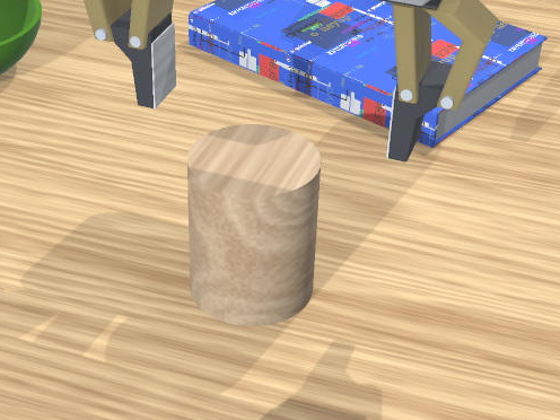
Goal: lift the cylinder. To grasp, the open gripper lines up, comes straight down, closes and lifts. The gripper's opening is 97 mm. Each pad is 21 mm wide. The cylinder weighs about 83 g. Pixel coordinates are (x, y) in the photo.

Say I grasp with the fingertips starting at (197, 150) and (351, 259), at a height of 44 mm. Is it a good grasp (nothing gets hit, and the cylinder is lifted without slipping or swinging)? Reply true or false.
true
